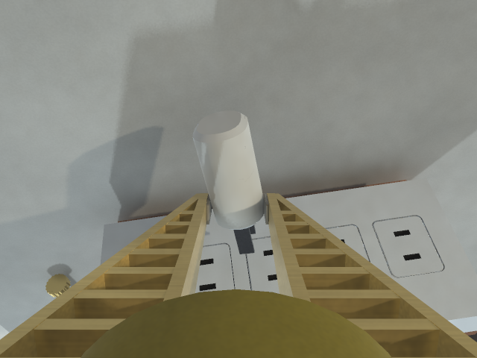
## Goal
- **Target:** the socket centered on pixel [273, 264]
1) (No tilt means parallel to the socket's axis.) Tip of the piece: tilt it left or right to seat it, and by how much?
Left by 6°

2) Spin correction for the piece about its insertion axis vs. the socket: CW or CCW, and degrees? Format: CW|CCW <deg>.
CCW 9

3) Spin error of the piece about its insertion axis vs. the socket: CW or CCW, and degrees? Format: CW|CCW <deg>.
CW 9

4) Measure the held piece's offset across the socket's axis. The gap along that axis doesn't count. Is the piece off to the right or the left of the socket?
It's off to the left.

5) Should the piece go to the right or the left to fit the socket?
It should go to the right.

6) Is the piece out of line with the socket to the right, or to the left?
left

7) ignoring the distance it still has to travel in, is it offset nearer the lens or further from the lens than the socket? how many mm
further from the lens, 2.5 mm

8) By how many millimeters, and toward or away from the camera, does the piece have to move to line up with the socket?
2.5 mm toward the camera.

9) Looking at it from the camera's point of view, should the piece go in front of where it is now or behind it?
front

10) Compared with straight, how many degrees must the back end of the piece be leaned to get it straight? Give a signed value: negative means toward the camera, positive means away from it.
-20°
